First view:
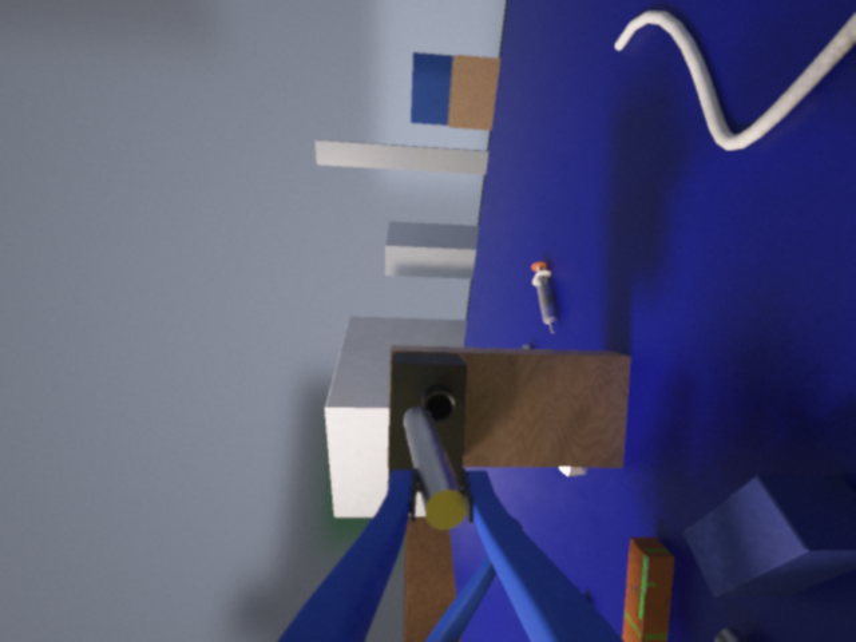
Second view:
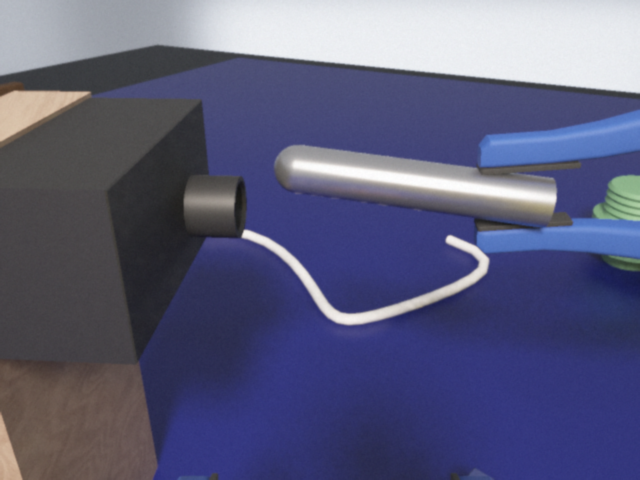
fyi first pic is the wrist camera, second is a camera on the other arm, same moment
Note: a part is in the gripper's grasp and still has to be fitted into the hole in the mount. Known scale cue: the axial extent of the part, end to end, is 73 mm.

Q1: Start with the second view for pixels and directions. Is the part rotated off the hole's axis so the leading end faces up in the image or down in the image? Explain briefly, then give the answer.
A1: Leading end at [274, 166]
50 mm back along its center line: [459, 191]
If it were straight, that would be at [461, 170]
The difference has a component of 21.3 px down in the image
At about 3.79 px/mm, that's 21.3 / 3.79 = 5.6 mm
Its tail end leans asin(5.6 / 50) = 6° that way, so its leading end points up in the image
So: up
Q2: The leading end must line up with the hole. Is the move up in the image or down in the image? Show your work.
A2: Leading end at [274, 166], hole at [240, 207]
Gap along the axis ≈ 10.4 mm
Pushed straight in, it lands at [237, 165]
Its miss has a component of 41.8 px up in the image
Scale that way ≈ 3.6 px/mm
Offset = 41.8 / 3.6 = 11.6 mm
So: down
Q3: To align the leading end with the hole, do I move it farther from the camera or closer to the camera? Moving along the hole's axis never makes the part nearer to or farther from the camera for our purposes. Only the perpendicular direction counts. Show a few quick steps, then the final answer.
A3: The second view: leading end at [274, 166], hole at [240, 207]
The first view: leading end at [416, 414], hole at [440, 407]
Let g be the gap along the axis, d the offset away from the second view's camera, and s the offset downward in the second view
s ≈ -11.6 mm
In the second view it looks 9.0 mm out along the axis: 0.98 g + 0.2 d + 0.01 s = 9.0
In the first view it looks -0.6 mm out along the axis: 0.31 g - 0.71 d + 0.64 s = -0.6
Solving: g = 10.3 mm, d = -5.1 mm
So: farther
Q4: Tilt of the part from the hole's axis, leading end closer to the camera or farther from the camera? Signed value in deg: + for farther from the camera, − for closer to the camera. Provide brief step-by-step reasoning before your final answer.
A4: If it were straight, the part would be seen about 81° from end-on
It's seen about 79° from end-on
Its tail end leans 81 - 79 = 2° closer to the camera, so its leading end points farther from the camera
So: 2
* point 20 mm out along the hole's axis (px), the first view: [444, 420]
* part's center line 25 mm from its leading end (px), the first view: [423, 438]
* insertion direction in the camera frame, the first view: [-0.07, -0.06, 1.00]
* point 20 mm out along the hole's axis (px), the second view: [310, 209]
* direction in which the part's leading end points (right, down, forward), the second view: [-0.98, -0.14, 0.10]
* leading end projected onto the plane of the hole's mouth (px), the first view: [415, 408]
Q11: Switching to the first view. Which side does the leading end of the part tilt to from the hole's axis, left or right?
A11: left
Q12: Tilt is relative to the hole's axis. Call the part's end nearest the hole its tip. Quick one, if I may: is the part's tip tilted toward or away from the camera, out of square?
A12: Toward
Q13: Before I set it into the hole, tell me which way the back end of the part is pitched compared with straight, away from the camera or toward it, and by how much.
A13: Away from the camera by 6°
